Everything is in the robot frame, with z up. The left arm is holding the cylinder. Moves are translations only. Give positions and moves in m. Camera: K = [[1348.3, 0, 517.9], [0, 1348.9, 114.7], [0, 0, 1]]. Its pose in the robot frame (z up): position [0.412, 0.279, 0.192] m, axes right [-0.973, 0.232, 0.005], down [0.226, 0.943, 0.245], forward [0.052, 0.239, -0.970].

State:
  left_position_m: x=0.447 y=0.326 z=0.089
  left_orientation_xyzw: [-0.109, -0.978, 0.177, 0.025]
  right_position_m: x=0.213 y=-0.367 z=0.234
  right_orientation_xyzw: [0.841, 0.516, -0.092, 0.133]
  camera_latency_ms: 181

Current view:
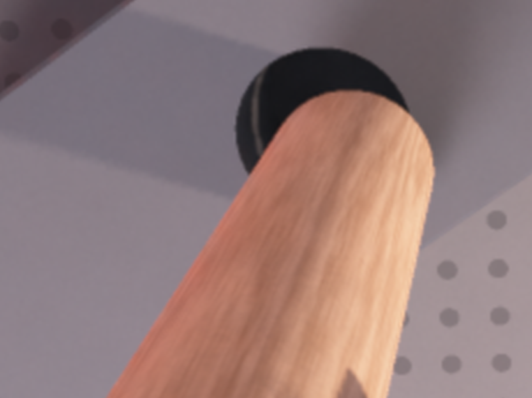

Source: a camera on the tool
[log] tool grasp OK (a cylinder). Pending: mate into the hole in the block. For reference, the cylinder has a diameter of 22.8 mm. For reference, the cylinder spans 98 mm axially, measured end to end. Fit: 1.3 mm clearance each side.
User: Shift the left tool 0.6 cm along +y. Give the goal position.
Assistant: x=0.447 y=0.332 z=0.089
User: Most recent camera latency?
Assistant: 181 ms
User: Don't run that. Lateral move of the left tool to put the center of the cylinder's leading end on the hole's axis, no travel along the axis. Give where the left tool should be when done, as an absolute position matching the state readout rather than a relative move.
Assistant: x=0.451 y=0.321 z=0.089
